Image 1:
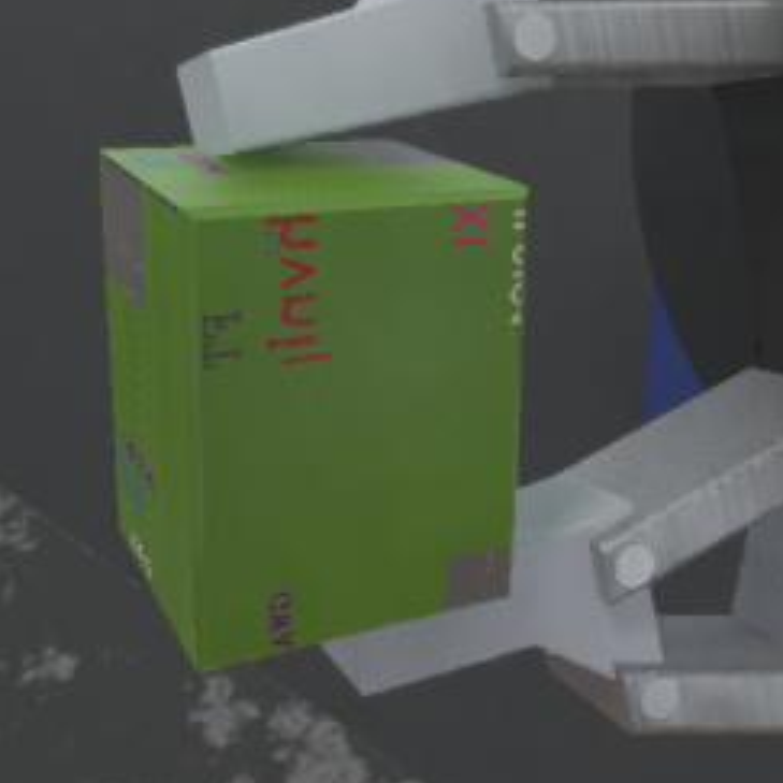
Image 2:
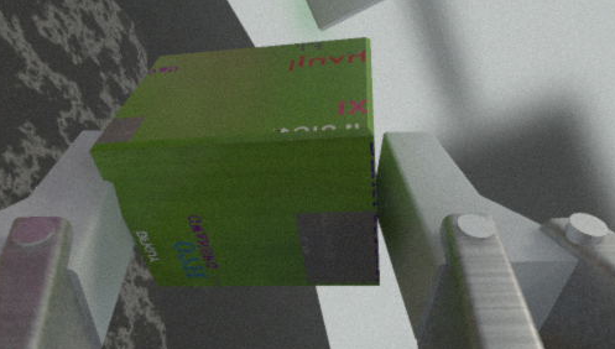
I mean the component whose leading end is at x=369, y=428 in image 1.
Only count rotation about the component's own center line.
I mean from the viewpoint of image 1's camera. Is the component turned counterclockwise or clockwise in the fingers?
clockwise
